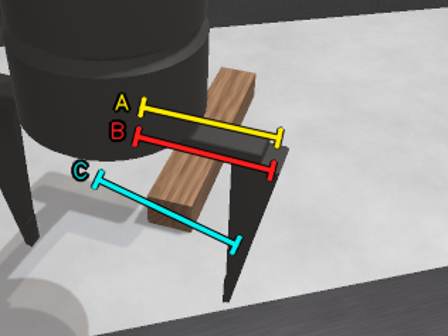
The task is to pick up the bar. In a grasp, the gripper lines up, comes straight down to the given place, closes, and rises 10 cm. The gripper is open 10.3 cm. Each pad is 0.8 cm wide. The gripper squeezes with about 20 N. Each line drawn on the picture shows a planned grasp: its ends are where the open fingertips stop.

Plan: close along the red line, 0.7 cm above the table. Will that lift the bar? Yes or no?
Yes
